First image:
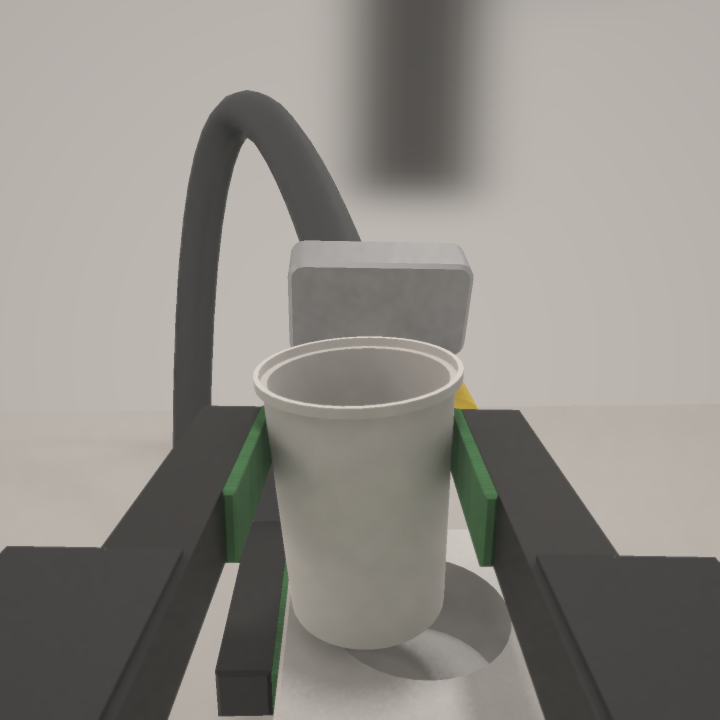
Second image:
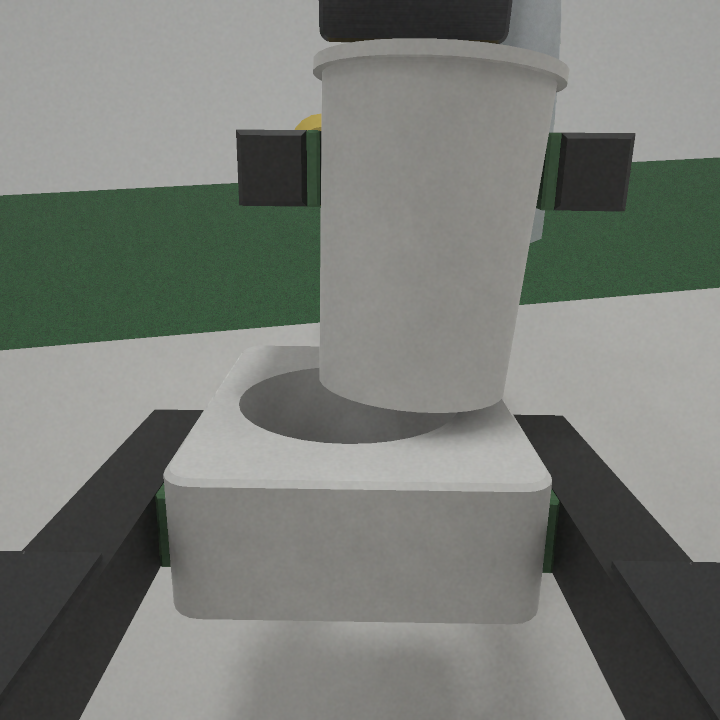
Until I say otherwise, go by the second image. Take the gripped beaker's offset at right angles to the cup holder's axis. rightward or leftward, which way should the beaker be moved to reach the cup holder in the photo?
leftward
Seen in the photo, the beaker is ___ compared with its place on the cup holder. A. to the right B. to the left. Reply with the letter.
A
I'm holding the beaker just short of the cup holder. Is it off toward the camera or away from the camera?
It's off toward the camera.
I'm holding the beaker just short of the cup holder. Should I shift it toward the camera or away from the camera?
I should shift it away from the camera.
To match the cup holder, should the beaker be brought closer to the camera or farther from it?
Farther
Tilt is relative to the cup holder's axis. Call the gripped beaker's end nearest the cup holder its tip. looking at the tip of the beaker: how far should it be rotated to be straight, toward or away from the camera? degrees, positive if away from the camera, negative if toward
+2°
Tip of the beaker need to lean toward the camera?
No
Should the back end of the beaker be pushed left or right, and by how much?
Left, 3°
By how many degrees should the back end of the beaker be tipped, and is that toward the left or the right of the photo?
3°, toward the left.
